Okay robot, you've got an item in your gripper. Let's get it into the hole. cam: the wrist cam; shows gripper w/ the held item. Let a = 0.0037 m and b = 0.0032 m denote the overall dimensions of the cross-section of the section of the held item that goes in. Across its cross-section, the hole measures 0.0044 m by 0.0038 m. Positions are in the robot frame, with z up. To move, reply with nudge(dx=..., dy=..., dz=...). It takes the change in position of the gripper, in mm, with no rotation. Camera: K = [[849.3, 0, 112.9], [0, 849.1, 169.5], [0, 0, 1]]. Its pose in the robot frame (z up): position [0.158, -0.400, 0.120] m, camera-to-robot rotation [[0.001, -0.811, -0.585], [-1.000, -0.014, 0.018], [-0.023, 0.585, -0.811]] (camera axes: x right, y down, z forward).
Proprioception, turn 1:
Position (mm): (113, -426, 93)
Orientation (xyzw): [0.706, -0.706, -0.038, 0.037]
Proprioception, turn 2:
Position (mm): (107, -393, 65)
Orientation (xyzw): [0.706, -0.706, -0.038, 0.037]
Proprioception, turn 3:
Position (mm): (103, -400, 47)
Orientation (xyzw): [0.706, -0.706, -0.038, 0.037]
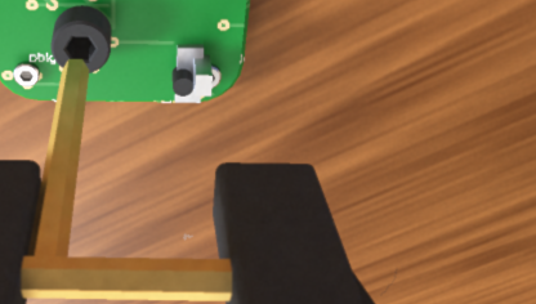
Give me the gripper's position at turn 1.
(113, -426, 93)
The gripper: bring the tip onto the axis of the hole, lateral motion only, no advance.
nudge(dx=-1, dy=0, dz=0)
